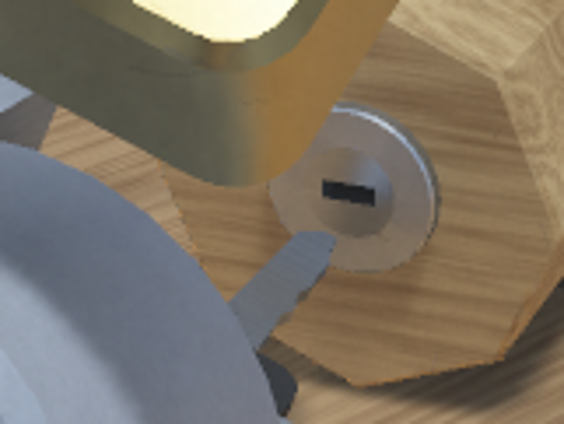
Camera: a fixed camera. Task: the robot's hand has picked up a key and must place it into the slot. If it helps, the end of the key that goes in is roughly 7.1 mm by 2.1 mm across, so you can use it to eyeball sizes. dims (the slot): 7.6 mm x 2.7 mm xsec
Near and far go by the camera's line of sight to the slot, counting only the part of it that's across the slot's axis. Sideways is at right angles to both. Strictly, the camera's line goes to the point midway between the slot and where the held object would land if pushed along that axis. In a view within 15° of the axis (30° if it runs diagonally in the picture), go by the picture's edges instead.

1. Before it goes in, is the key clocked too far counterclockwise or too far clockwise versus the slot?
clockwise
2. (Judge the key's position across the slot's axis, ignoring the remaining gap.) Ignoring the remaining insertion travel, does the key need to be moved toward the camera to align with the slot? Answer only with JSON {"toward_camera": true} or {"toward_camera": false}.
{"toward_camera": true}
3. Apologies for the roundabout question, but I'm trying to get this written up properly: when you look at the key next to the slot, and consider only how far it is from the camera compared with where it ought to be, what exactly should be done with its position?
Move it closer to the camera
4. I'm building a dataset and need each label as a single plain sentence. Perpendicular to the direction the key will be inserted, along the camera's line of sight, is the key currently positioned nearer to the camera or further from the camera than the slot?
It is positioned further from the camera.
